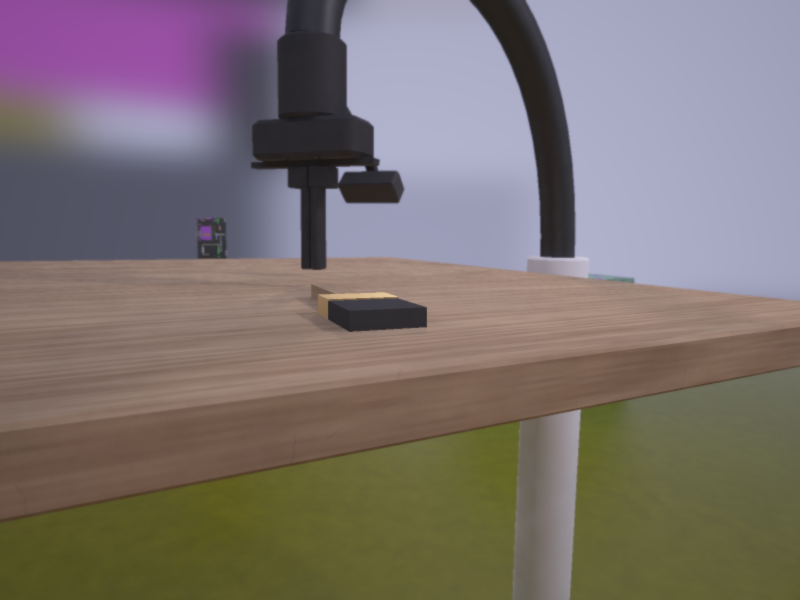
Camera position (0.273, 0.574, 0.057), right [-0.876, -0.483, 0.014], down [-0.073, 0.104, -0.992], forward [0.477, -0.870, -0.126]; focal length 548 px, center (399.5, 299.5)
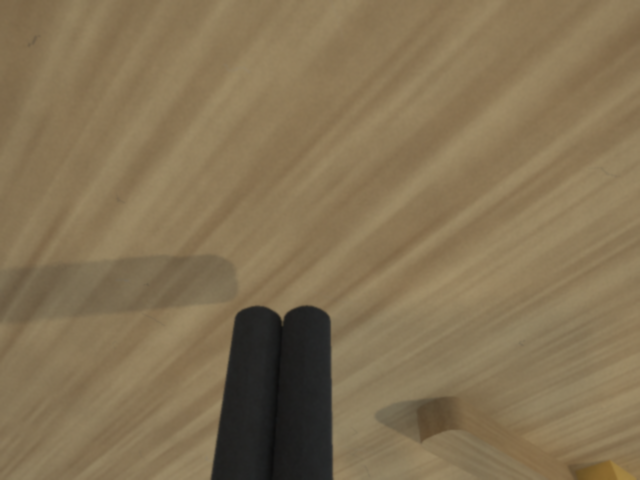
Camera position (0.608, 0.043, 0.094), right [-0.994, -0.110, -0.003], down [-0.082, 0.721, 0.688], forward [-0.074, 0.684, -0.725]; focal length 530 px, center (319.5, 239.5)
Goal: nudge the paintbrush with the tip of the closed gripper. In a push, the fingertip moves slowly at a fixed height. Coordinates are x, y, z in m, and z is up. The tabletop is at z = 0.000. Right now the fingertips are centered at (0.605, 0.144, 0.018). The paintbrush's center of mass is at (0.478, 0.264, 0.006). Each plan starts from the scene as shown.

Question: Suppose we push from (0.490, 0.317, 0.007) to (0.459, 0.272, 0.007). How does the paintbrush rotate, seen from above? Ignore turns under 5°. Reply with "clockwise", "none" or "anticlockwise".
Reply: anticlockwise

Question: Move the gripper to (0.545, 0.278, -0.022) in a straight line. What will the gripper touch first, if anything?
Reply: The table

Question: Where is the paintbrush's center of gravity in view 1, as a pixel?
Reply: (354, 304)

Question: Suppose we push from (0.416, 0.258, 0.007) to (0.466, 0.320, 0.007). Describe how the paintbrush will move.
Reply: It slides, and turns clockwise by about 45° (seen from above).

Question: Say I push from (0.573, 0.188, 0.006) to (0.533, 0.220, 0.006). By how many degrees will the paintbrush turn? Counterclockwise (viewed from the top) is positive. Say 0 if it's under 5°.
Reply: 0

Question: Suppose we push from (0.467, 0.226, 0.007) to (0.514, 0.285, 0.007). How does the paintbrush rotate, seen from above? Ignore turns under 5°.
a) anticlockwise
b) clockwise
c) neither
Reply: a

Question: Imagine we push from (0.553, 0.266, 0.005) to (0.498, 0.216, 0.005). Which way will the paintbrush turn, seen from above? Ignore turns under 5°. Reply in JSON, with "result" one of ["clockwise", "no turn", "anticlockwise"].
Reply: {"result": "clockwise"}

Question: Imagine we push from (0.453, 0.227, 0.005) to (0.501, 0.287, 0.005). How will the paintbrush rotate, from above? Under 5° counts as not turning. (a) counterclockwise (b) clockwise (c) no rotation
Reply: a

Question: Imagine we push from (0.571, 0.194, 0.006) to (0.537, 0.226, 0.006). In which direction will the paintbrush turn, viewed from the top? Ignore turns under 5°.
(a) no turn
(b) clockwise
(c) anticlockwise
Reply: a

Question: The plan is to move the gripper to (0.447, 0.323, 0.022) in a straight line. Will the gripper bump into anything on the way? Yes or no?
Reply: No

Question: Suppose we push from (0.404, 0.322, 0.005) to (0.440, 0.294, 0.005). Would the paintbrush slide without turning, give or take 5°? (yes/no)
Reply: yes

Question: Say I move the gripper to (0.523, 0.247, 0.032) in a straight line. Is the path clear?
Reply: Yes.

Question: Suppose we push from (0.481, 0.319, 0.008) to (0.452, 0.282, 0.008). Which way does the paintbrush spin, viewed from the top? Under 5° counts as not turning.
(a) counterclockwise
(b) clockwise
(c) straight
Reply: a

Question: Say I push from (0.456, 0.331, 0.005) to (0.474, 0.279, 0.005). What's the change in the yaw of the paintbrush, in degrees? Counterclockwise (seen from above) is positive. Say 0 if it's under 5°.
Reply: 17
